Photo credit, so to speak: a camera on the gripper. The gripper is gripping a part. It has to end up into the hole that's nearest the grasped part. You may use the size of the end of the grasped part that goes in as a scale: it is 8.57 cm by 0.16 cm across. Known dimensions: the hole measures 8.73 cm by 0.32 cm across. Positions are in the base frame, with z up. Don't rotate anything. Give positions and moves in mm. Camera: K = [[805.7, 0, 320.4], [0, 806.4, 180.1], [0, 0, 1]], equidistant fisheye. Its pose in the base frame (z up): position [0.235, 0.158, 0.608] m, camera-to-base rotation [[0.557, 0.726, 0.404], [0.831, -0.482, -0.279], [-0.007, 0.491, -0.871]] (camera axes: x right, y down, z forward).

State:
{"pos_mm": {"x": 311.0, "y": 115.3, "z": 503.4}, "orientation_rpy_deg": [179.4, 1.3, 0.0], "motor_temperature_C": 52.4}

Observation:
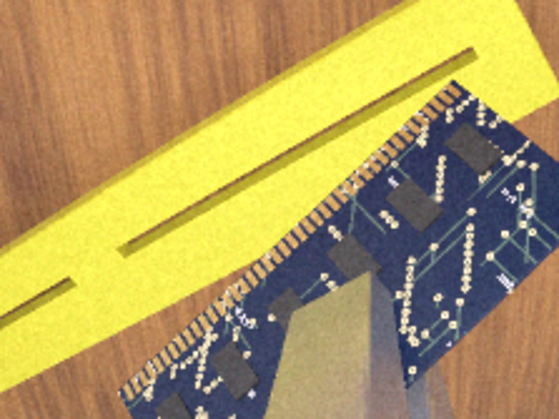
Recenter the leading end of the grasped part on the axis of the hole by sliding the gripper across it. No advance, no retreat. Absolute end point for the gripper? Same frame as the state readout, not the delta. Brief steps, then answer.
Now at {"x": 311.0, "y": 115.3, "z": 503.4}
Move by {"x": -5.1, "y": 2.5, "z": 0.0}
x: 311.0 - 5.1 = 305.9
y: 115.3 + 2.5 = 117.8
z: 503.4 + 0.0 = 503.4
=> {"x": 305.9, "y": 117.8, "z": 503.4}
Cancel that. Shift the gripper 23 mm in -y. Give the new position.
{"x": 311.0, "y": 92.3, "z": 503.4}
